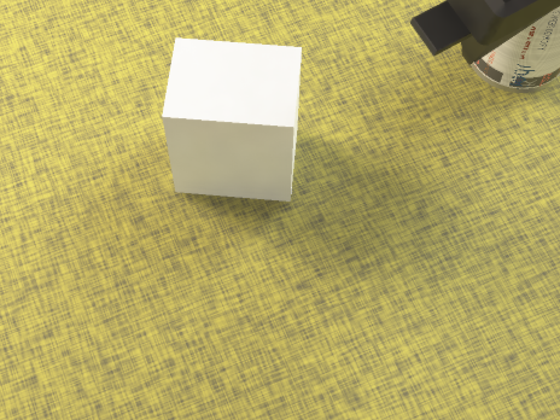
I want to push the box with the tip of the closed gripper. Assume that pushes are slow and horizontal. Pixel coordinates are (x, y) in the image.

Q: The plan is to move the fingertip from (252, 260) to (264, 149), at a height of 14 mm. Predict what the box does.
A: It slides, and turns counterclockwise by about 40° (seen from above).
